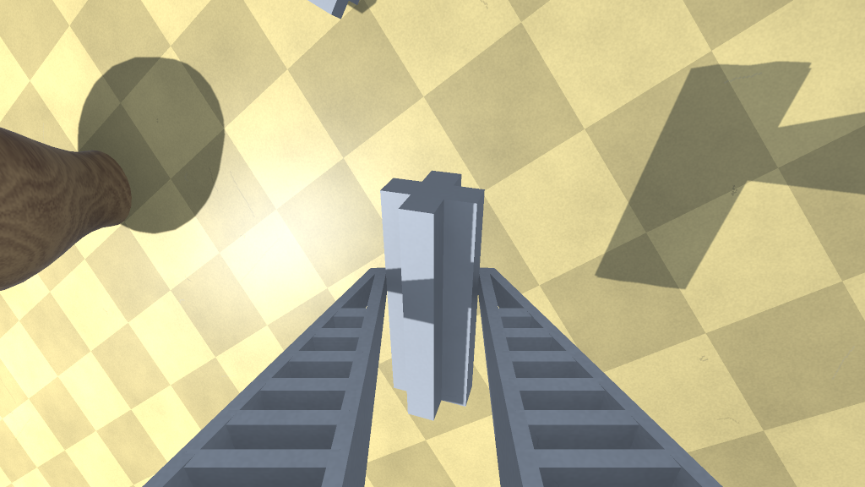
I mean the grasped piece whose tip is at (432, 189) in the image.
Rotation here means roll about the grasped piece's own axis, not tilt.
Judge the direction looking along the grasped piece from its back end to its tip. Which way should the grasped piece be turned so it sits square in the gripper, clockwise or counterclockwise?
Clockwise

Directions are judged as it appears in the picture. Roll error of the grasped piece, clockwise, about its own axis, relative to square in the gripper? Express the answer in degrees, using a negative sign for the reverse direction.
17.9
